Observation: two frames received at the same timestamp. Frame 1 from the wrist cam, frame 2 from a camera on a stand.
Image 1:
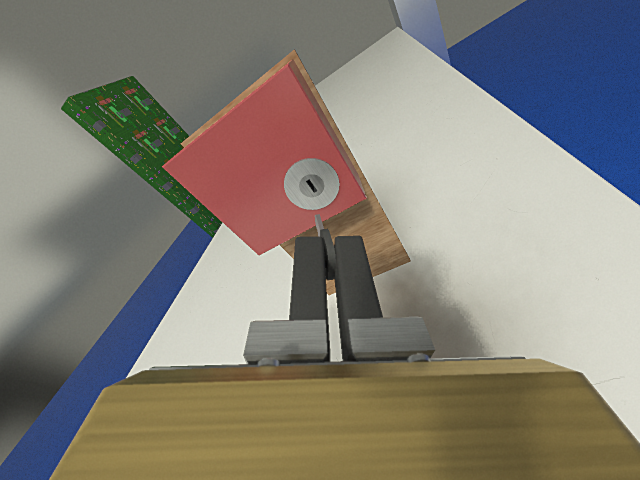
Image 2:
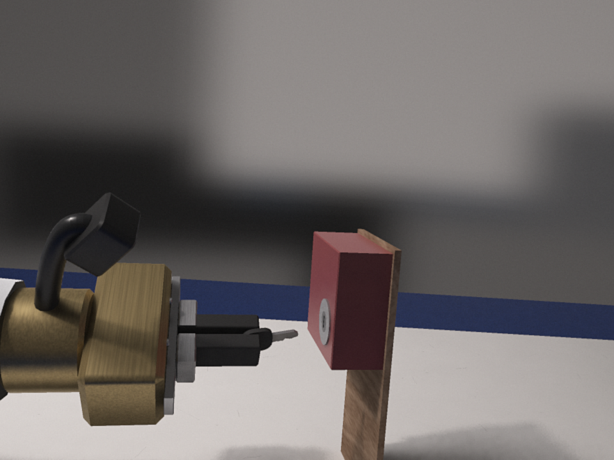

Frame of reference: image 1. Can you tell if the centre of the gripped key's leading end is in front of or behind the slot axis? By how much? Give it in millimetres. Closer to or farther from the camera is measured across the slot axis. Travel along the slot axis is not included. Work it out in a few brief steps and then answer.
Image 1: tip at (316, 217), slot at (311, 186)
Image 2: tip at (297, 333), slot at (323, 321)
Let g be the gap along the axis, d the offset away from image 1's camera, and s the offset to the right in image 1
s ≈ 2.4 mm
In image 1 it looks 16.5 mm out along the axis: 0.45 g + 0.89 d - 0.02 s = 16.5
In image 2 it looks 17.8 mm out along the axis: 0.98 g + 0.17 d - 0.14 s = 17.8
Solving: g = 16.7 mm, d = 10.1 mm
=> 10.1 mm behind
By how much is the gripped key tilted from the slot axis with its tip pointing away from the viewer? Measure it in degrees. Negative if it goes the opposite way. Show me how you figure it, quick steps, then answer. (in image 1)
Tip at (316, 217)
30 mm back along its center line: (327, 256)
If it were straight, that would be at (317, 254)
The difference has a component of 3.1 px away from the viewer
At about 1.64 px/mm, that's 3.1 / 1.64 = 1.9 mm
Its tail end leans asin(1.9 / 30) = 4° that way, so its tip points toward the viewer
=> -4
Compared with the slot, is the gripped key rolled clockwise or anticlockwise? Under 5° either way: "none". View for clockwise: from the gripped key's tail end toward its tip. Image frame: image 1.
clockwise
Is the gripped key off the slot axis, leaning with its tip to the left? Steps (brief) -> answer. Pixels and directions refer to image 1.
Tip at (316, 217)
30 mm back along its center line: (327, 256)
If it were straight, that would be at (317, 254)
The difference has a component of 9.9 px to the right
At about 2.22 px/mm, that's 9.9 / 2.22 = 4.5 mm
Its tail end leans asin(4.5 / 30) = 9° that way, so its tip points to the left
=> yes
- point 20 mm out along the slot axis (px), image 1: (311, 204)
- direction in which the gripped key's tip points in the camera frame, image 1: [-0.18, -0.67, 0.72]
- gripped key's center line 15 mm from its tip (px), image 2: (276, 337)
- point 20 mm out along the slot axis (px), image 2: (295, 321)
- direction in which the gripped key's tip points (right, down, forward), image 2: [0.96, -0.11, 0.26]
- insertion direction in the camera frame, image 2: [0.98, 0.04, 0.19]
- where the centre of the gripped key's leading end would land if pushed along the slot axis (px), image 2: (321, 333)
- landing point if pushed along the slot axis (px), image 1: (316, 201)
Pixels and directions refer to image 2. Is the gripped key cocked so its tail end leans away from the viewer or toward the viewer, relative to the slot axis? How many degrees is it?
3° toward
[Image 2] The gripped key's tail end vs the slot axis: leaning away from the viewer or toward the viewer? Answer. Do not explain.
toward
